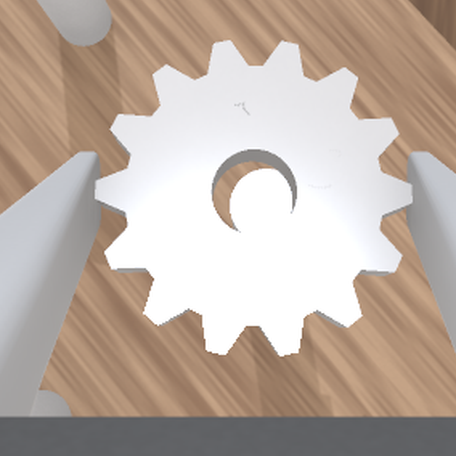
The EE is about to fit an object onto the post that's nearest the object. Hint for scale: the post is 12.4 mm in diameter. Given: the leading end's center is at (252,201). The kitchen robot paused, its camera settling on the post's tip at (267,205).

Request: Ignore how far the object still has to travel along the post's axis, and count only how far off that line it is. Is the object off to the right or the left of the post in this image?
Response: The left
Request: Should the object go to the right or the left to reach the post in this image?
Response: The right
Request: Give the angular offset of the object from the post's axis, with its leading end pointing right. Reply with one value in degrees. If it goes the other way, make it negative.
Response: -1
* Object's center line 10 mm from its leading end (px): (254,193)
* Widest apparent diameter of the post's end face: 75 px
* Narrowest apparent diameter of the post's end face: 73 px
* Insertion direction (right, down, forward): [-0.01, 0.24, 0.97]
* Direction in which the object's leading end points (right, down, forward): [-0.02, 0.27, 0.96]
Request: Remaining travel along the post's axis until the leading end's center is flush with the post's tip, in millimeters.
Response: Can't tell exactly from nearly end-on: probably 0 to 17 mm. A side view would help.
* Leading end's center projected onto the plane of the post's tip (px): (252,206)
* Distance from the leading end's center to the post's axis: 2.5 mm
